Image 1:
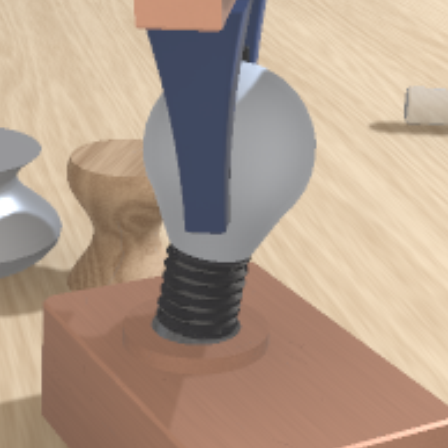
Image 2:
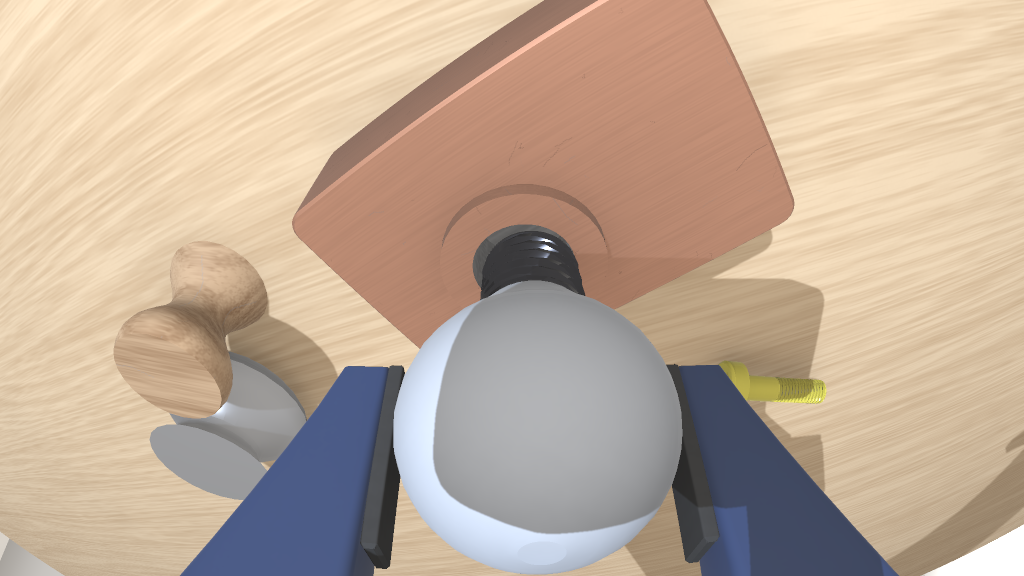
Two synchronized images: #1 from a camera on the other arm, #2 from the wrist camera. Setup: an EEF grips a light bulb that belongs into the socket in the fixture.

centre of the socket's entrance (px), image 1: (196, 324)
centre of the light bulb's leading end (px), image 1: (195, 321)
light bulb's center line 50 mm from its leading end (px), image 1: (241, 84)
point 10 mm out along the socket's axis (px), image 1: (198, 278)
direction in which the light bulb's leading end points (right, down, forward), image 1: [-0.19, 0.95, 0.25]
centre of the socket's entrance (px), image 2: (524, 267)
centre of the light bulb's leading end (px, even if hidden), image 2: (530, 272)
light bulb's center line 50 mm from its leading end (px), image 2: (541, 521)
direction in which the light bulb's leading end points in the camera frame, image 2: [0.01, -0.52, 0.86]
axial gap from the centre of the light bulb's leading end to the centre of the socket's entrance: 1.2 mm
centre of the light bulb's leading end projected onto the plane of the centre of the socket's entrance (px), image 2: (530, 267)
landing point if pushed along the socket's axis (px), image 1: (195, 327)
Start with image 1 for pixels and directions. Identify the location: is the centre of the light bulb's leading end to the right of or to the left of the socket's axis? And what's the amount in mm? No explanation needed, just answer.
left, 0.1 mm
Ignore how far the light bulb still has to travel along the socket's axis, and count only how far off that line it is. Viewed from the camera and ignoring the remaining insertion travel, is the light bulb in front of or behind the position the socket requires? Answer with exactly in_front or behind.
in_front
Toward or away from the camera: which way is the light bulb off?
Toward the camera
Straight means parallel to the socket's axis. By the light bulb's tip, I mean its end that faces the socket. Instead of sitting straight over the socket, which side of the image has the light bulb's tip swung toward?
Left
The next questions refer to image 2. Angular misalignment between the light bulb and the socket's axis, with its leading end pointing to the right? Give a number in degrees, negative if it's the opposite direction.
0
